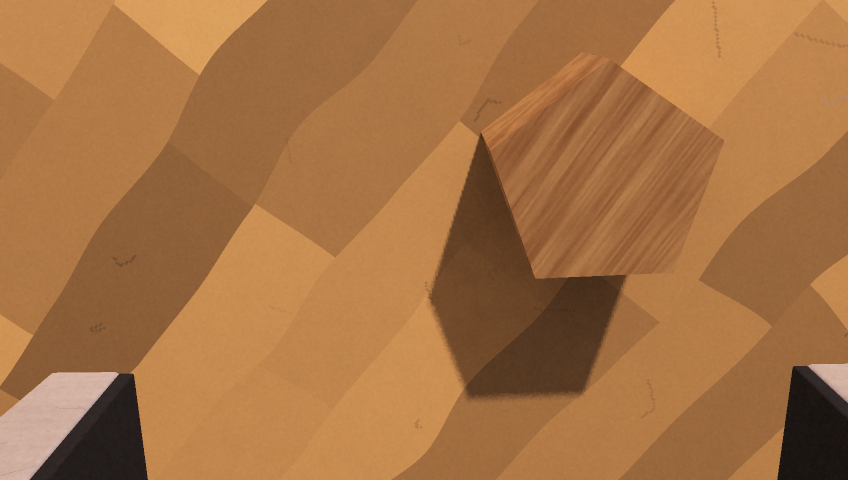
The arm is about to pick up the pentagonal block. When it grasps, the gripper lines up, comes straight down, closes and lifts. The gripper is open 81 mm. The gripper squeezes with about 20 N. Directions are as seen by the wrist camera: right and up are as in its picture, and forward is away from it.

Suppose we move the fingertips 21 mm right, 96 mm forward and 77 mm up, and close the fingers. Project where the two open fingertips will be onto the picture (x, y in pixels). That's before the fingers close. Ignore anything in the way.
(364, 38) and (685, 33)

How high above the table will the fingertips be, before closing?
18 mm

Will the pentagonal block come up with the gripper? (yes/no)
no

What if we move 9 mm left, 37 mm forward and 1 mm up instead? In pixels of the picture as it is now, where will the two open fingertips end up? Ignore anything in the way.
(170, 381) and (633, 376)

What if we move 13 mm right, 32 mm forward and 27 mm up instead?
(290, 233) and (768, 227)
